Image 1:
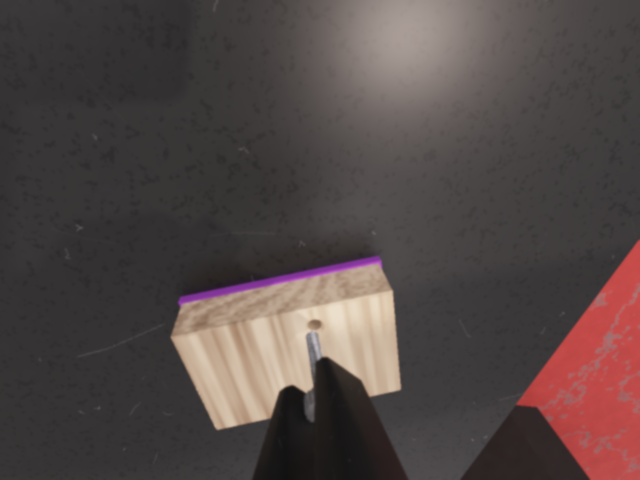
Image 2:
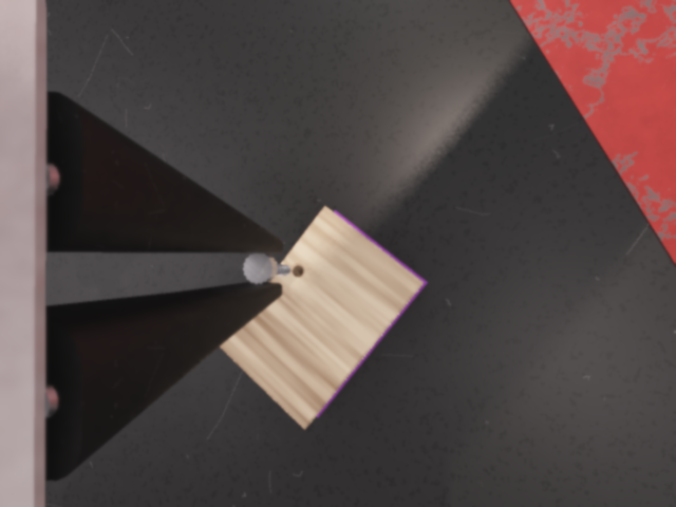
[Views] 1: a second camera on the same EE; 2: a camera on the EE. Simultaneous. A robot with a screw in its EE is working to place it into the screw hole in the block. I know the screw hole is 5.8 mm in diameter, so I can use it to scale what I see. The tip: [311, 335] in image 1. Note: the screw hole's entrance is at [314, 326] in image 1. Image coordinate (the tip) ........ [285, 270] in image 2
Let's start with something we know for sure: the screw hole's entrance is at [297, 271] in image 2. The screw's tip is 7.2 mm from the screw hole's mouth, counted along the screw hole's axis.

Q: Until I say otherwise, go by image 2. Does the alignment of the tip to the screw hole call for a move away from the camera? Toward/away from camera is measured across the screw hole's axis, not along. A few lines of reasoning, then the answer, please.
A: Image 2: tip at [285, 270], screw hole at [297, 271]
Image 1: tip at [311, 335], screw hole at [314, 326]
Let g be the gap along the axis, d the offset away from image 2's camera, and s the offset downward in image 2
s ≈ -0.2 mm
In image 2 it looks 5.1 mm out along the axis: 0.34 g + 0.94 d = 5.1
In image 1 it looks 3.0 mm out along the axis: 0.67 g - 0.59 d + 0.46 s = 3.0
Solving: g = 7.1 mm, d = 2.8 mm
Final answer: no

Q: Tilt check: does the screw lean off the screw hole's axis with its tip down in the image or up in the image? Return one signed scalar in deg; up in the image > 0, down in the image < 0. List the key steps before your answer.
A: Tip at [285, 270]
30 mm back along its center line: [259, 268]
If it were straight, that would be at [257, 268]
The difference has a component of 0.2 px up in the image
At about 2.63 px/mm, that's 0.2 / 2.63 = 0.1 mm
Its tail end leans asin(0.1 / 30) = 0° that way
Final answer: 0

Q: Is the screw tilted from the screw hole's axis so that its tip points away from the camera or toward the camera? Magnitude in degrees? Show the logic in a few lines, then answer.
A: If it were straight, the screw would be seen about 21° from end-on
It's seen about 19° from end-on
Its tail end leans 21 - 19 = 2° toward the camera, so its tip points away from the camera
Final answer: away, 2 degrees
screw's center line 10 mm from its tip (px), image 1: [315, 356]
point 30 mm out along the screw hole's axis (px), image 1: [324, 389]
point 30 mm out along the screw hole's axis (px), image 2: [271, 269]
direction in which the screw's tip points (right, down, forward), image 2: [0.20, 0.07, 0.98]
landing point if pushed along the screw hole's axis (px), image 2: [291, 270]
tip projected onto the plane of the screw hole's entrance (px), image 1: [309, 322]

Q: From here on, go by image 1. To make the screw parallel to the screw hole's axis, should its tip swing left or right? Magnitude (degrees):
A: right, 1 degree
